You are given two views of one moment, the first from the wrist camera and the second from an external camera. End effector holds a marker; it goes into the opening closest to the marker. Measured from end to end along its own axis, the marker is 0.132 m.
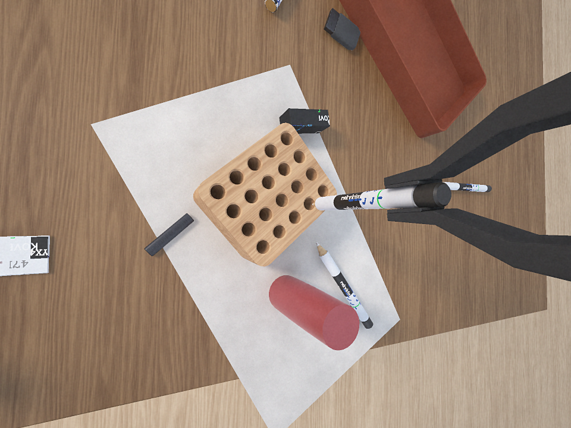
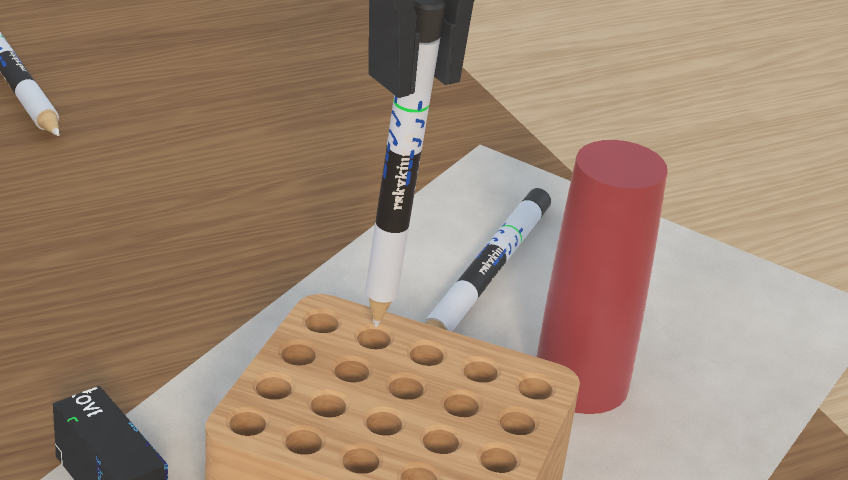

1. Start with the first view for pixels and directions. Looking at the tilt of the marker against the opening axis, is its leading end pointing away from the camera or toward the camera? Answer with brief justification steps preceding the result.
If it were straight, the marker would be seen about 30° from end-on
It's seen about 27° from end-on
Its tail end leans 30 - 27 = 3° toward the camera, so its leading end points away from the camera
=> Away
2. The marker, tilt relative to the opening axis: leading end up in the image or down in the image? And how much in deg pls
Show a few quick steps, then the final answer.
Leading end at (312, 204)
50 mm back along its center line: (343, 202)
If it were straight, that would be at (346, 200)
The difference has a component of 1.4 px down in the image
At about 1.32 px/mm, that's 1.4 / 1.32 = 1.1 mm
Its tail end leans asin(1.1 / 50) = 1° that way, so its leading end points up in the image
=> Up, 1°
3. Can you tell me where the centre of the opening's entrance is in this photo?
(310, 203)
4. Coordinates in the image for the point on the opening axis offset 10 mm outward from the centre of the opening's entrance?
(315, 203)
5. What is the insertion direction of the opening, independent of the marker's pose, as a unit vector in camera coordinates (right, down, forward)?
[-0.41, 0.03, 0.91]
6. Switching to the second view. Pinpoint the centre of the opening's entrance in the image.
(374, 336)
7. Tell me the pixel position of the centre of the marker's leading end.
(376, 326)
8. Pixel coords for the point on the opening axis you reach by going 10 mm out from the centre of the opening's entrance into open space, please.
(376, 314)
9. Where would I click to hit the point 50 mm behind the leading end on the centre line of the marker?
(393, 212)
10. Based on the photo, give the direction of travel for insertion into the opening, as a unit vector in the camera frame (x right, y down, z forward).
[-0.09, 0.82, 0.56]
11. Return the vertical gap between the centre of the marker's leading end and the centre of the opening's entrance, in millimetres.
4.0 mm
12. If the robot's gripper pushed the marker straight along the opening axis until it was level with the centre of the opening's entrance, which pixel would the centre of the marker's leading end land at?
(375, 335)
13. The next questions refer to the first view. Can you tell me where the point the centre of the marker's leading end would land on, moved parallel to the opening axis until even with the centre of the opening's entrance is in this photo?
(310, 204)
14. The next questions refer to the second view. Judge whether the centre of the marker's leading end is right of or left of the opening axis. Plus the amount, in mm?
Right, 0.4 mm
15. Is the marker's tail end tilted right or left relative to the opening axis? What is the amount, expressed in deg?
Right, 3°
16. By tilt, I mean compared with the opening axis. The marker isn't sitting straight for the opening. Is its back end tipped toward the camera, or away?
Toward
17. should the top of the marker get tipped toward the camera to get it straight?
no
